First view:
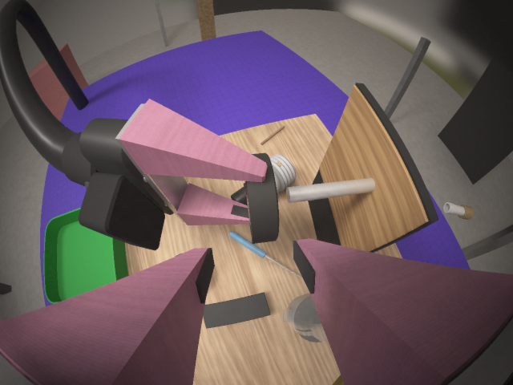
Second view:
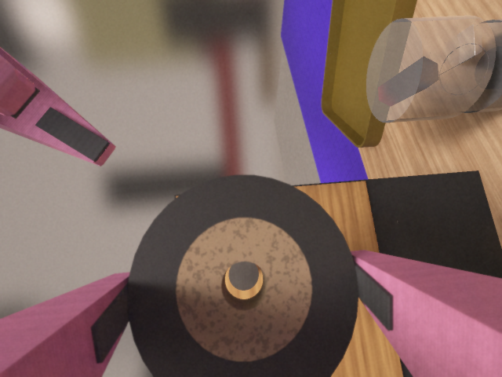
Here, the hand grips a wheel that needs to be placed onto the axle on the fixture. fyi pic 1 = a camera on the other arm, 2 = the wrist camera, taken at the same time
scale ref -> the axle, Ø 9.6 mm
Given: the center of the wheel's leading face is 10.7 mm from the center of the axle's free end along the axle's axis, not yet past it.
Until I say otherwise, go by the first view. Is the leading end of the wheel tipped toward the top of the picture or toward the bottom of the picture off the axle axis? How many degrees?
0°
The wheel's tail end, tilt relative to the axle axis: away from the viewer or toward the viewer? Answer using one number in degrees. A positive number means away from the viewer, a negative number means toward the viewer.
0
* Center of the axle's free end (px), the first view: (288, 195)
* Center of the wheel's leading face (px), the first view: (270, 196)
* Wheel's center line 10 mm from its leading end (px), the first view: (253, 198)
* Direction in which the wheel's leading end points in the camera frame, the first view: [0.99, -0.11, 0.08]
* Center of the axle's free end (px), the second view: (243, 274)
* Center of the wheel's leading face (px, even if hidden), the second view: (244, 278)
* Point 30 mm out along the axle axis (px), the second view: (244, 287)
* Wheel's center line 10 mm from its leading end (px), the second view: (244, 283)
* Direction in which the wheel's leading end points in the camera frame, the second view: [-0.03, 0.23, 0.97]
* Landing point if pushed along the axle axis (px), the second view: (243, 275)
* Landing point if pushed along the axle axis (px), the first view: (288, 194)
